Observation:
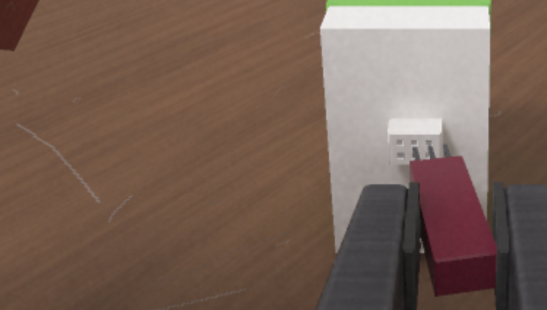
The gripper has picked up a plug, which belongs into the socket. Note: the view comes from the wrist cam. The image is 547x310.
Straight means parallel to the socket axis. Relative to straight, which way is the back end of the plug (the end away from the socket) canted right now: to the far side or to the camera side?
Camera side
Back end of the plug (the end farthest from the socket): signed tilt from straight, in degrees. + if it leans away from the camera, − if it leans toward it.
-3°
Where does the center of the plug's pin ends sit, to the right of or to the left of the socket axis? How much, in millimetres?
right, 3 mm
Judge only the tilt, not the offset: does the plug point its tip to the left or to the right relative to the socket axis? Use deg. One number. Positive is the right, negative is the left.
-11
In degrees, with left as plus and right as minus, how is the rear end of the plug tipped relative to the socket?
-11°
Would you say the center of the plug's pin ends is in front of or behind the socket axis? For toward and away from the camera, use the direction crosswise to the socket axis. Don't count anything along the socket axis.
in front
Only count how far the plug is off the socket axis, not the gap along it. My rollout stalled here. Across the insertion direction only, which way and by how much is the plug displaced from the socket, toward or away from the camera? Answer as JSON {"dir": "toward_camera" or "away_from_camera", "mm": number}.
{"dir": "toward_camera", "mm": 2}
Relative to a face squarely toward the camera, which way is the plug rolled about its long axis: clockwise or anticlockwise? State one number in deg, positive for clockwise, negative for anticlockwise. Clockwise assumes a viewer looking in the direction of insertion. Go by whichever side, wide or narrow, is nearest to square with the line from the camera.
+14
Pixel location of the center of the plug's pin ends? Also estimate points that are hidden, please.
(429, 153)
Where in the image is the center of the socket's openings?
(414, 149)
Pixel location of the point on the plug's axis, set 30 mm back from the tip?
(465, 272)
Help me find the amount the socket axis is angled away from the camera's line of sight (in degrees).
33°
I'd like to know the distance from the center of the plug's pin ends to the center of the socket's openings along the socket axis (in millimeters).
3 mm
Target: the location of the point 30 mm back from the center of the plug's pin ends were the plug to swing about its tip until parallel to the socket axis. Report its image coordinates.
(422, 280)
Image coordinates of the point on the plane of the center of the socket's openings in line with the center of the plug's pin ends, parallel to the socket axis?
(430, 142)
